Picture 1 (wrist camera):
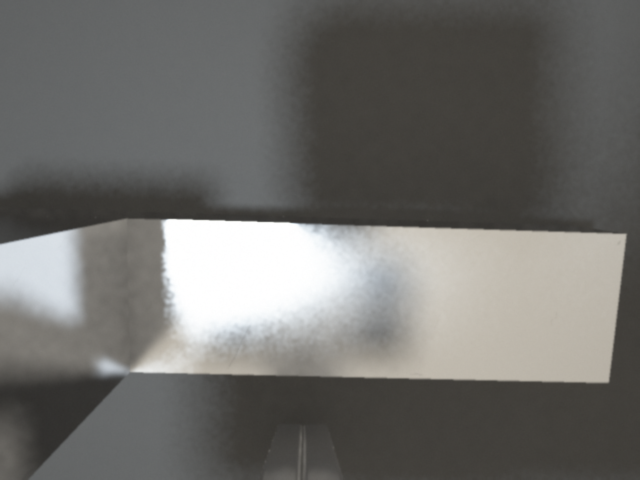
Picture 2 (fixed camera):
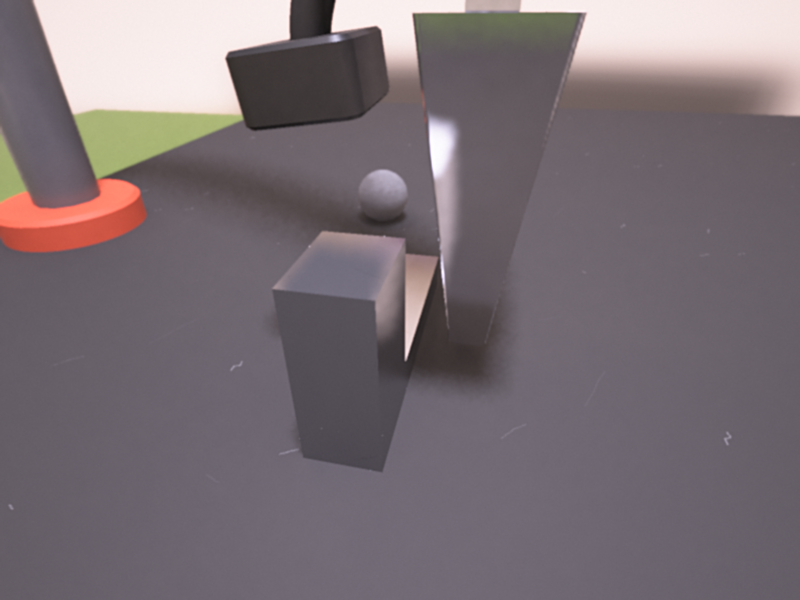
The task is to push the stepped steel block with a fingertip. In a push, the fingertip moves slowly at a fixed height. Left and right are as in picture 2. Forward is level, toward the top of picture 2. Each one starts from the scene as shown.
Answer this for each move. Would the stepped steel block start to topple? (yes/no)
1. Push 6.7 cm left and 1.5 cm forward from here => no
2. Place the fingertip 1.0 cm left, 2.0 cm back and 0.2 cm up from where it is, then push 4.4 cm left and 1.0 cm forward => no
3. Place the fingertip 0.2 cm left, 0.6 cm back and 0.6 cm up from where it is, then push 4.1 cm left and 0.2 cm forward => no
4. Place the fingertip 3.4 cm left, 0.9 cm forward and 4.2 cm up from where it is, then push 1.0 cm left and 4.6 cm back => no
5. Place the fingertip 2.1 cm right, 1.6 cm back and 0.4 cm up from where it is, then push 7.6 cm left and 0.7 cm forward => no
